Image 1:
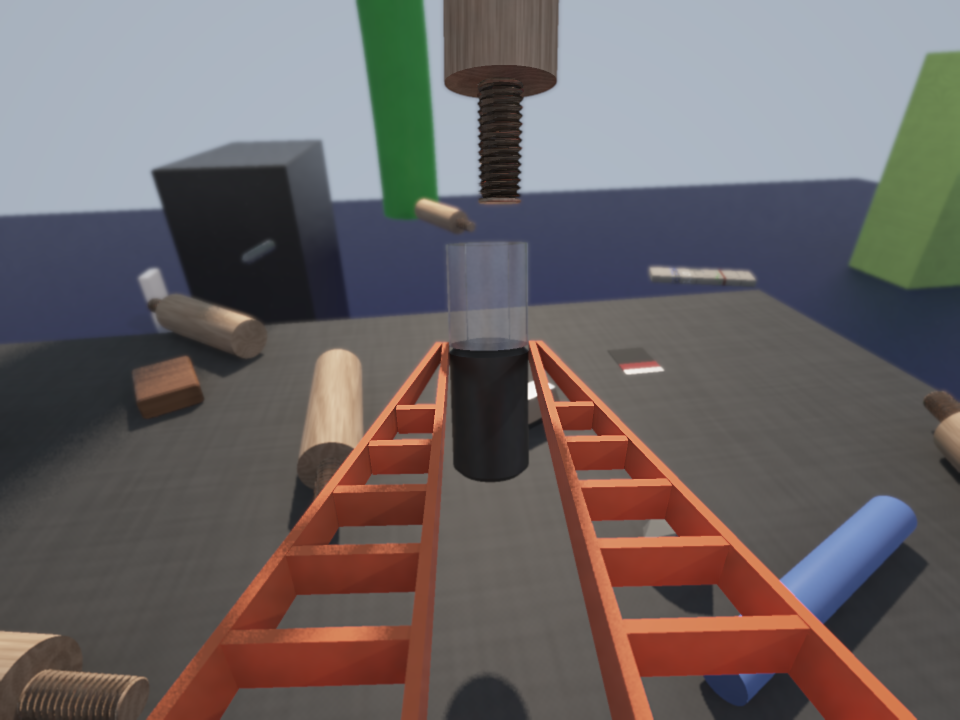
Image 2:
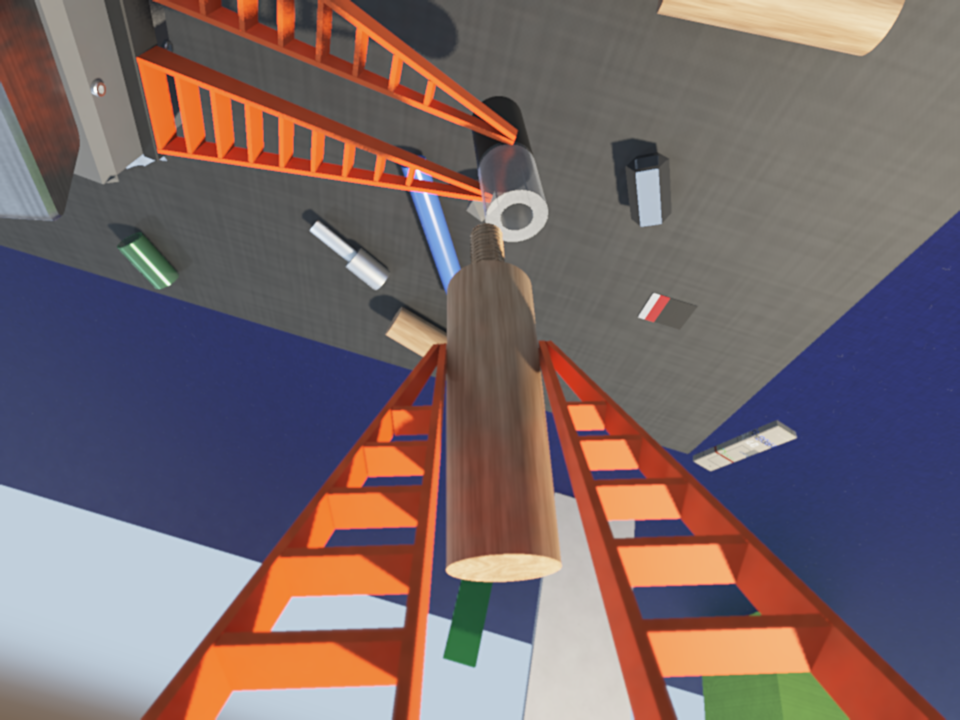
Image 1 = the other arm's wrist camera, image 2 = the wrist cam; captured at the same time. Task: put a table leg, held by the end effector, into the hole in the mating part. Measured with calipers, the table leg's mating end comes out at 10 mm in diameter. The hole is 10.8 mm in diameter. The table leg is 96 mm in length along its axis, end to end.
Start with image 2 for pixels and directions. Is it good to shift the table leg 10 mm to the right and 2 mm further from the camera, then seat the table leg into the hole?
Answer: Not yet. Swing the table leg's tail end 4 degrees to the right, pivoting on its leading end. Then make that move, and push it straight in.
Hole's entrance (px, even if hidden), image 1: x=486, y=243
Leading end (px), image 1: x=499, y=203
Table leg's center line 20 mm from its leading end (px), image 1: x=500, y=103
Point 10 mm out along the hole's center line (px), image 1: x=485, y=201
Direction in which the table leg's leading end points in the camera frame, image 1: [0.00, 0.97, 0.24]
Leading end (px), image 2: x=486, y=235
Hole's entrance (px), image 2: x=516, y=217
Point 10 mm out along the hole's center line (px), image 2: x=521, y=238
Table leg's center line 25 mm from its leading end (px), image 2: x=489, y=295
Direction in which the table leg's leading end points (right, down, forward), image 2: [-0.03, -0.82, 0.58]
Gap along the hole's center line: 8 mm
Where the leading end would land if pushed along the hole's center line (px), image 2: x=483, y=217
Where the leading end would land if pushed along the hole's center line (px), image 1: x=500, y=241
